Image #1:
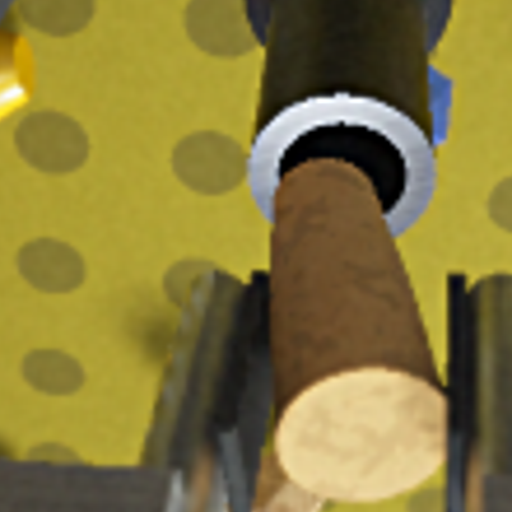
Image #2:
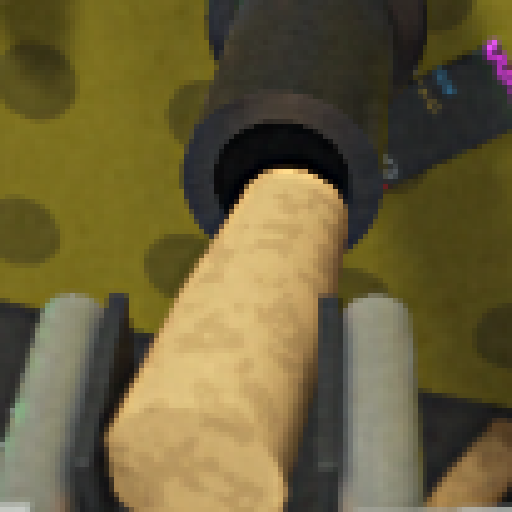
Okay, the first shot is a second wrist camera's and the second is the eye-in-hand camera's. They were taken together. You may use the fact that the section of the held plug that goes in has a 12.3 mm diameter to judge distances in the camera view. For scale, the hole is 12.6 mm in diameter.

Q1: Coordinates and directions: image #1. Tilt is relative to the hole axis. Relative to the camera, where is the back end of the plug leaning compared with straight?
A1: Toward the camera

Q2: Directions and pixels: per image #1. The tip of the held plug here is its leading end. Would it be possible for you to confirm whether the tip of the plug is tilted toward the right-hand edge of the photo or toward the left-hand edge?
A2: It is tilted toward the left-hand edge.

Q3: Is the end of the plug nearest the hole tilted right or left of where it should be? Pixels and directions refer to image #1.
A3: left

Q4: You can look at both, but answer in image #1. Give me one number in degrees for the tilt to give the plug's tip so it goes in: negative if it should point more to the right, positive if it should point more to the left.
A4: -7°

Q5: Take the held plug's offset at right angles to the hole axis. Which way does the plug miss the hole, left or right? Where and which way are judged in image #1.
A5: left

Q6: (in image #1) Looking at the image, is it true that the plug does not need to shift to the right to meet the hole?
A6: No
